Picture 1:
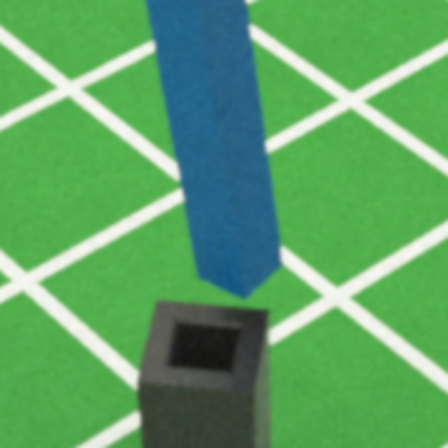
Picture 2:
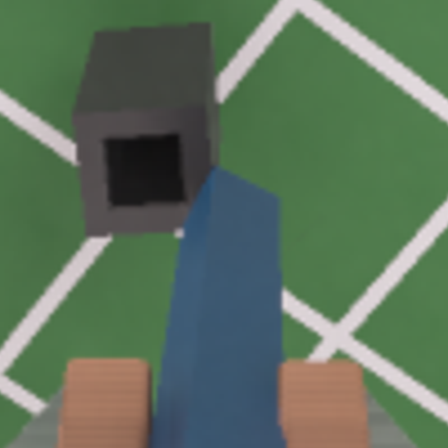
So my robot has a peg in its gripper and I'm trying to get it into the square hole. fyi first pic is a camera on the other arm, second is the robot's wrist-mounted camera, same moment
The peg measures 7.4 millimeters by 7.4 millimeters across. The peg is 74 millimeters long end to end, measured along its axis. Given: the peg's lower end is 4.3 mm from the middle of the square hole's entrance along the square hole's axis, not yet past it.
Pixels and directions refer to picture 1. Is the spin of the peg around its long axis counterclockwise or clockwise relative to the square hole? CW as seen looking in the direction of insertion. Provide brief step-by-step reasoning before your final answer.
Across its leading end, its midline runs from (221, 289) to (259, 253)
Matched to the square hole, that would run from (236, 292) to (244, 250)
So it's rolled about 31° clockwise
Final answer: clockwise

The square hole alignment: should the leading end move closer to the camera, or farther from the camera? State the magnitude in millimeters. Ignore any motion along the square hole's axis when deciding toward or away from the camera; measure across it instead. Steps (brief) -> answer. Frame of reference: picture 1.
Picture 1: leading end at (240, 271), square hole at (204, 345)
Picture 2: leading end at (230, 210), square hole at (145, 172)
Let g be the gap along the axis, d the offset away from picture 1's camera, and s the offset to the right in picture 1
s ≈ 4.7 mm
In picture 1 it looks 8.7 mm out along the axis: 0.71 g + 0.71 d - 0.01 s = 8.7
In picture 2 it looks 9.3 mm across the axis (right is positive): 0.92 d + 0.39 s = 9.3
Solving: g = 4.2 mm, d = 8.1 mm
Final answer: 8.1 mm closer

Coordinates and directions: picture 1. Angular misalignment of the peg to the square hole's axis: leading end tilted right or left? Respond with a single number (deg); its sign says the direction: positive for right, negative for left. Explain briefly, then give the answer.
Leading end at (240, 271)
30 mm back along its center line: (206, 66)
If it were straight, that would be at (236, 66)
The difference has a component of 29.2 px left
At about 9.2 px/mm, that's 29.2 / 9.2 = 3.2 mm
Its back end leans asin(3.2 / 30) = 6° that way, so its leading end points right
Final answer: +6
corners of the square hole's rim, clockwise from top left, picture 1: (177, 319), (240, 325), (231, 370), (167, 365)
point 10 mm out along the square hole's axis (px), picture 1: (201, 283)
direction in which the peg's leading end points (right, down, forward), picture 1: [0.11, 0.64, 0.76]
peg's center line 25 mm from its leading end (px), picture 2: (225, 292)
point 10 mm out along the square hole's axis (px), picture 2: (139, 209)
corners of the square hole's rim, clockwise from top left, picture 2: (105, 140), (178, 135), (184, 203), (112, 208)
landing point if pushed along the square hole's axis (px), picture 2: (230, 195)
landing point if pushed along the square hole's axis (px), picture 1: (241, 296)

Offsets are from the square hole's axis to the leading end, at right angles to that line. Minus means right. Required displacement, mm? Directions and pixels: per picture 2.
9.2 mm

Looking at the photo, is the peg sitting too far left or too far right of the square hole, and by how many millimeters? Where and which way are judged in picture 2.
Too far right, 9.2 mm
